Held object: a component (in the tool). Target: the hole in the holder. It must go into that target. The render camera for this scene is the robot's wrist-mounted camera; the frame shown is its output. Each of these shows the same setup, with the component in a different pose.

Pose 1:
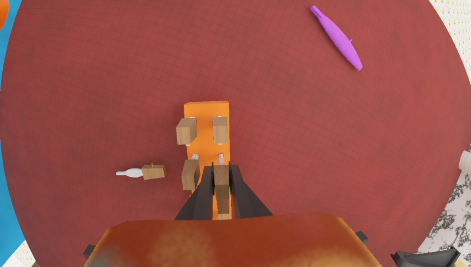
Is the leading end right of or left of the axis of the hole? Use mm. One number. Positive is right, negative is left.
0.0
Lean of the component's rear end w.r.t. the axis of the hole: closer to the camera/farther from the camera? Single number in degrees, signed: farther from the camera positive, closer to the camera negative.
0

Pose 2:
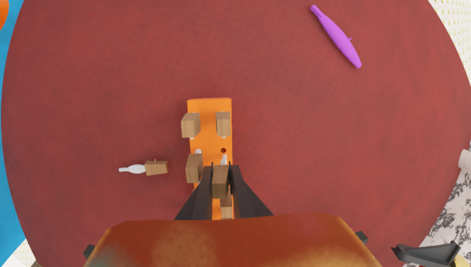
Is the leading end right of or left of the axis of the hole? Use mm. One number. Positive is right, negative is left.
+0.9
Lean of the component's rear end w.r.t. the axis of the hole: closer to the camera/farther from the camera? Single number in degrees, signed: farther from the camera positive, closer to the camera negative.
-2

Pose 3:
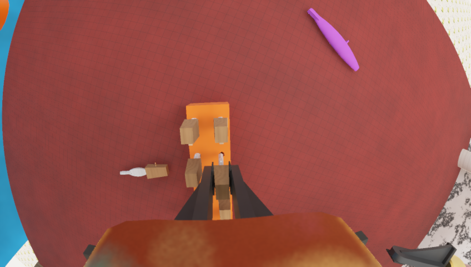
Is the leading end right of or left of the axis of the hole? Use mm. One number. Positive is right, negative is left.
-1.0
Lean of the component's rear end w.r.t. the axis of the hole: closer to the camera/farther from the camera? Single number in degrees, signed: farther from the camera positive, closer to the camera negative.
0

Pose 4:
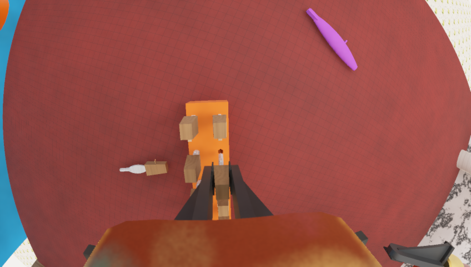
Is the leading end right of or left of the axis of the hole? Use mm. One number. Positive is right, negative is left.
0.0
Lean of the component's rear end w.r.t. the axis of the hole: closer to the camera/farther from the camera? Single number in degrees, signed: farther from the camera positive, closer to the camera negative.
0

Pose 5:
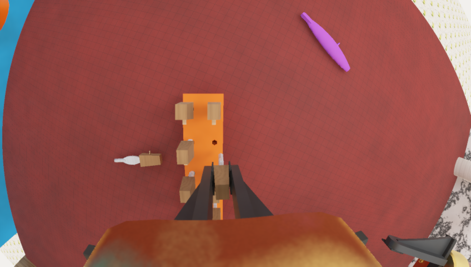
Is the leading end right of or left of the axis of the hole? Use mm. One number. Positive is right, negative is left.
+5.3
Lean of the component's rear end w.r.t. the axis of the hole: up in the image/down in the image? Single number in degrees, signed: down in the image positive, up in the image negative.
+4

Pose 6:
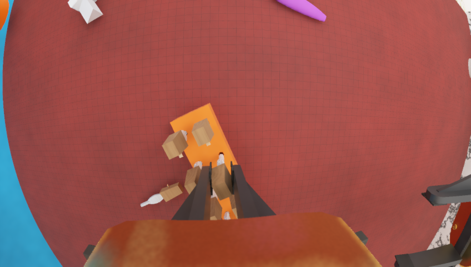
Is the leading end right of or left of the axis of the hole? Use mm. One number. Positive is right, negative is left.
+0.1
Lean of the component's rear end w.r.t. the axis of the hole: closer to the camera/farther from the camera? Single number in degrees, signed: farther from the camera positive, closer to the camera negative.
0

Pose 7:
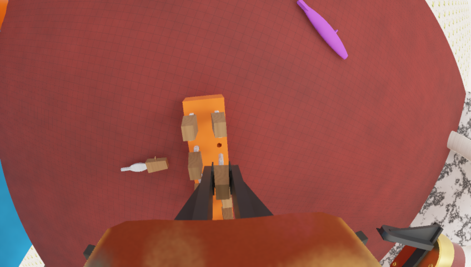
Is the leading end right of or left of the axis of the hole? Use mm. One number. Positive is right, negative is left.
-0.3
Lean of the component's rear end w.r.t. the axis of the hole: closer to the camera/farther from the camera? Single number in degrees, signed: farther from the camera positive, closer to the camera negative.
-5

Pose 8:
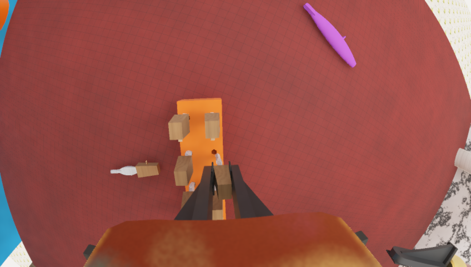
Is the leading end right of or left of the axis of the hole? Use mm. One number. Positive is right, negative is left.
+2.7
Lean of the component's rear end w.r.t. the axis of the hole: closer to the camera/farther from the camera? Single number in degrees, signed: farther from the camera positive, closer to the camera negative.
0
